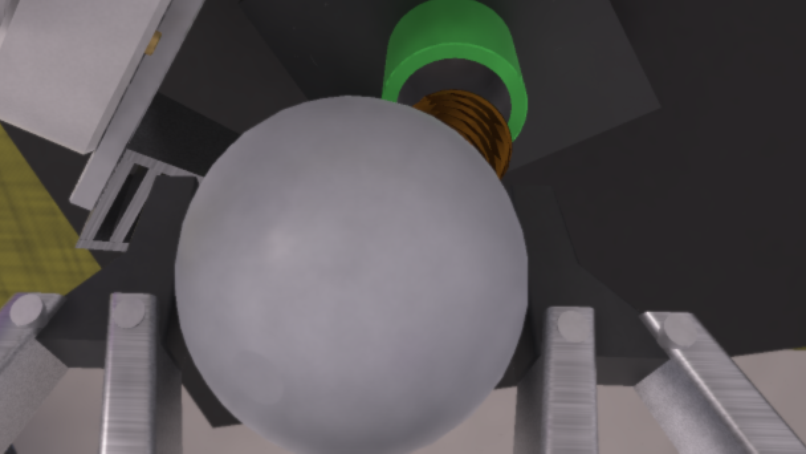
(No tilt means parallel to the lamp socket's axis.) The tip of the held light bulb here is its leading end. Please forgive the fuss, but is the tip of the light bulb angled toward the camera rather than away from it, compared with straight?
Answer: No

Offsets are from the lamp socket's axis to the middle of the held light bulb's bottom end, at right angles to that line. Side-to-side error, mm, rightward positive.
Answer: 0.9 mm

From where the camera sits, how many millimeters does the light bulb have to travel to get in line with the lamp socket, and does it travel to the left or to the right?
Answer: 0.9 mm, to the left

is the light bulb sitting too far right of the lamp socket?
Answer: yes

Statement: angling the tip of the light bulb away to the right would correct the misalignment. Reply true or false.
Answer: false

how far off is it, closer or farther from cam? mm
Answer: farther, 4.9 mm
